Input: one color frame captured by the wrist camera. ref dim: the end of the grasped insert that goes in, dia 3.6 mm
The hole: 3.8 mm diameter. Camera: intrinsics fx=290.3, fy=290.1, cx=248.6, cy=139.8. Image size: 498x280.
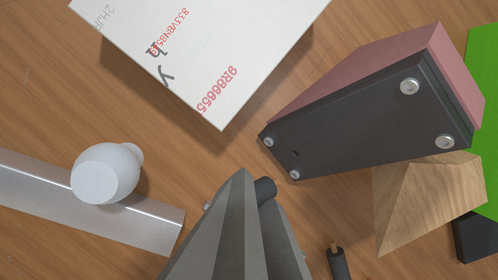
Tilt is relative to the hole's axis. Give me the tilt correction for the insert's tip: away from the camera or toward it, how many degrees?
Toward the camera, 13°
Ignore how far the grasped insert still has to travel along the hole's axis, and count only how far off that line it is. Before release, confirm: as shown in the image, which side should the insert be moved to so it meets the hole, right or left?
Left
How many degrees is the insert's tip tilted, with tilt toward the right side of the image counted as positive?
16°
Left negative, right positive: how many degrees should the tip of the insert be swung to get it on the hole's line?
-16°
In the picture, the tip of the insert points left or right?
right
